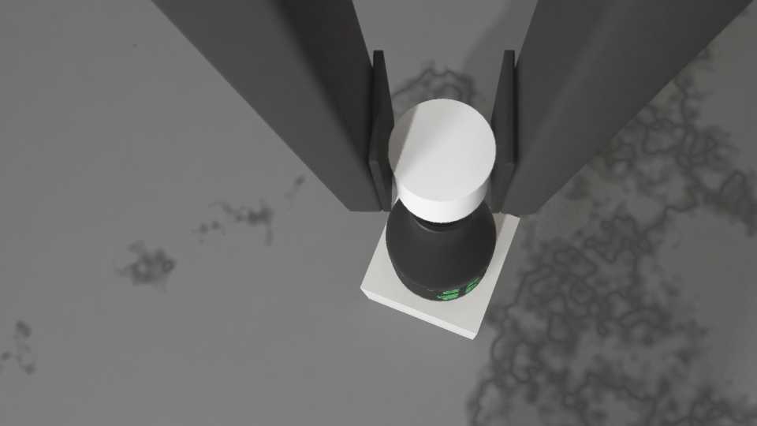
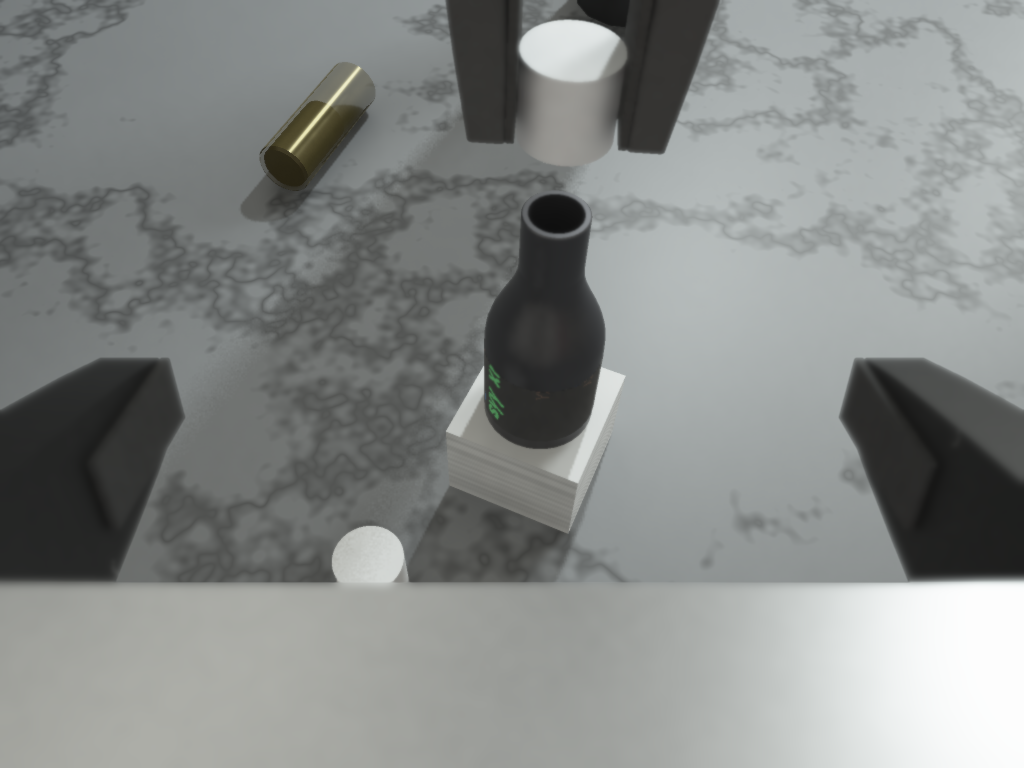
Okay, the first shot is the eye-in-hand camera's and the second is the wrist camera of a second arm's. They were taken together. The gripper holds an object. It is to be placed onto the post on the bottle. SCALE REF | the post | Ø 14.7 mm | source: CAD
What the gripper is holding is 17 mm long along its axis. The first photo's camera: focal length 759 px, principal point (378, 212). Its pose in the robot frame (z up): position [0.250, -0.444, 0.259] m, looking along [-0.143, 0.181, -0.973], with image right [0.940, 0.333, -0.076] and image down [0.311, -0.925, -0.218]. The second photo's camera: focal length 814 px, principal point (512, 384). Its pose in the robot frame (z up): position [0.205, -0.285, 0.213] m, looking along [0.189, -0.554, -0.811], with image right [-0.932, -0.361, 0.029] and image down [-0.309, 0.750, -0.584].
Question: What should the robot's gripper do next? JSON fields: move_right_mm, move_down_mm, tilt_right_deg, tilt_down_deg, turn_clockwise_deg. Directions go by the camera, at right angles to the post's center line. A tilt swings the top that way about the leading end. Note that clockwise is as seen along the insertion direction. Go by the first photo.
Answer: {"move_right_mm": 0.0, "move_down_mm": 0.0, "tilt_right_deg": 0, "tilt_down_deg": 0, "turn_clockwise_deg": 0}
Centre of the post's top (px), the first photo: (441, 200)
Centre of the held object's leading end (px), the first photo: (441, 176)
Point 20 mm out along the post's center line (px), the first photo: (441, 175)
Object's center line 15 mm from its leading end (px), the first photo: (441, 153)
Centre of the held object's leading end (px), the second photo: (564, 135)
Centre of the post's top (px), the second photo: (556, 213)
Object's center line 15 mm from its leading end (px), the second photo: (572, 62)
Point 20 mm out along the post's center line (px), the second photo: (564, 132)
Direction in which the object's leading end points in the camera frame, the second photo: [-0.03, 0.59, 0.81]
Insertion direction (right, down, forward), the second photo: [-0.03, 0.58, 0.81]
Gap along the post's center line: 19.2 mm
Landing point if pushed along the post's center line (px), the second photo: (556, 213)
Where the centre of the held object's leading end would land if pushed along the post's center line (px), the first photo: (441, 200)
